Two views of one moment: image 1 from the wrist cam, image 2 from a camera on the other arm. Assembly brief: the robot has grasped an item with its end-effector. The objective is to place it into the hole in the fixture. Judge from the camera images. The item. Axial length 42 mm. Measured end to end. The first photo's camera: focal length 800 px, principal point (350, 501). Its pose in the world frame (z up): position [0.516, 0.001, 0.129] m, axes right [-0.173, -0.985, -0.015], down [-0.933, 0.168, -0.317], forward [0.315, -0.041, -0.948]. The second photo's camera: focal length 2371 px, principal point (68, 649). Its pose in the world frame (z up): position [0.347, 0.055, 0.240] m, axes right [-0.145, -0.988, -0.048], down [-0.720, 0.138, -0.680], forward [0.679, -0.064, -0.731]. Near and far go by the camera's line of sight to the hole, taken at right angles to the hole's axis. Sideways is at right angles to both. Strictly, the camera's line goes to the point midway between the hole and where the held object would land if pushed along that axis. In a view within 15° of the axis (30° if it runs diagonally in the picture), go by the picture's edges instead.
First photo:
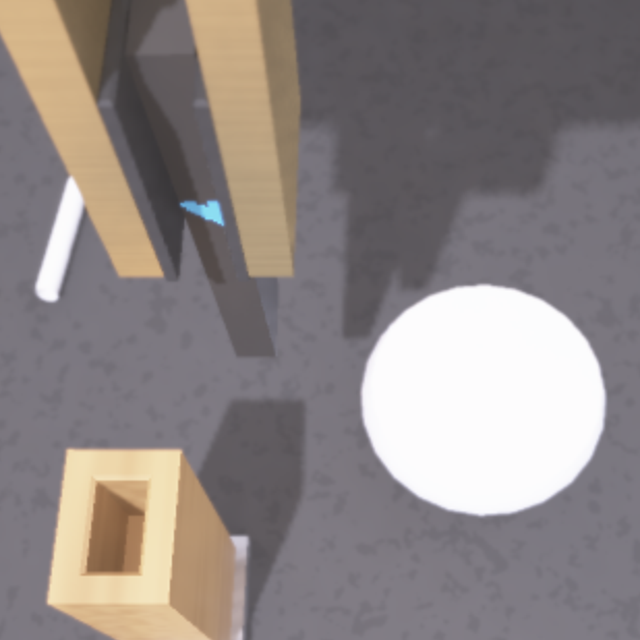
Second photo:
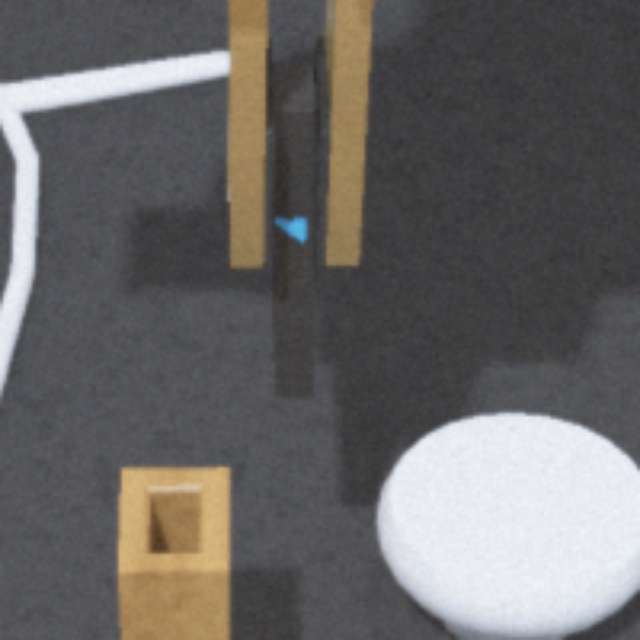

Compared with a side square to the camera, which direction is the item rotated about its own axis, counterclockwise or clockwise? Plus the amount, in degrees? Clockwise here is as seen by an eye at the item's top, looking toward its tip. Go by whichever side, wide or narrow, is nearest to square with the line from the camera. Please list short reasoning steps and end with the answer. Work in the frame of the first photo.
Across its tip, its midline runs from (238, 321) to (277, 321)
Square to the camera, that would run from (239, 326) to (276, 316)
So it's rolled about 17° clockwise
=> 17° clockwise

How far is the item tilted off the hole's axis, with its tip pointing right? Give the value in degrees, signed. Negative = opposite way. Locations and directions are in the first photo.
+2

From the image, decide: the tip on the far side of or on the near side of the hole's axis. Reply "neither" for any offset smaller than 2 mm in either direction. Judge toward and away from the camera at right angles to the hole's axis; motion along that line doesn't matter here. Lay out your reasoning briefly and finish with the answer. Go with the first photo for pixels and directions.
The first photo: tip at (258, 321), hole at (116, 524)
The second photo: tip at (293, 372), hole at (174, 518)
Let g be the gap along the axis, d the offset away from the first photo's camera, and s the offset to the right in the first photo
s ≈ 24.2 mm
In the first photo it looks 6.0 mm out along the axis: 0.4 g + 0.86 d - 0.3 s = 6.0
In the second photo it looks 17.7 mm out along the axis: 0.72 g + 0.62 d + 0.31 s = 17.7
Solving: g = 1.5 mm, d = 14.7 mm
=> far side

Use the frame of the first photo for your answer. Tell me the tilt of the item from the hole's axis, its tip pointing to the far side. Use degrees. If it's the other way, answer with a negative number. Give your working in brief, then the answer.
Tip at (258, 321)
30 mm back along its center line: (204, 135)
If it were straight, that would be at (212, 125)
The difference has a component of 5.5 px to the near side
At about 10.07 px/mm, that's 5.5 / 10.07 = 0.5 mm
Its top leans asin(0.5 / 30) = 1° that way, so its tip points to the far side
=> +1

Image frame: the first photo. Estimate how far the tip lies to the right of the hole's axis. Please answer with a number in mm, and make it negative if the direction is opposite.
+24.2

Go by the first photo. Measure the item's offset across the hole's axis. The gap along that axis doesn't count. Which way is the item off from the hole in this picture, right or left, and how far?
Right, 24.2 mm

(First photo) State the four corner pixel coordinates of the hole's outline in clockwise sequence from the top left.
(95, 479), (147, 479), (138, 571), (84, 571)

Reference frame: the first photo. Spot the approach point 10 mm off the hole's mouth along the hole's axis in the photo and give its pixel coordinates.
(86, 494)

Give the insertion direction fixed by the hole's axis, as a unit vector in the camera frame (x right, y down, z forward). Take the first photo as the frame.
[0.01, 0.32, 0.95]

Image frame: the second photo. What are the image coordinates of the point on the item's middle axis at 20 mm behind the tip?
(293, 246)

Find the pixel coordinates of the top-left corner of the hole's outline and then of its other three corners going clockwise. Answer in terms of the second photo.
(150, 488), (199, 488), (199, 550), (148, 550)

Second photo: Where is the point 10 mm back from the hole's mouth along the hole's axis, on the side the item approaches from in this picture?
(173, 456)

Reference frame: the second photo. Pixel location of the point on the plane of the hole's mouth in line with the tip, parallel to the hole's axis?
(292, 381)

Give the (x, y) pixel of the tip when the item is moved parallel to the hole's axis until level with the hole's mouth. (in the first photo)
(259, 327)

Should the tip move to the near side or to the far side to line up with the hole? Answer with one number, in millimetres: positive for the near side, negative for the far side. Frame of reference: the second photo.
+24.6
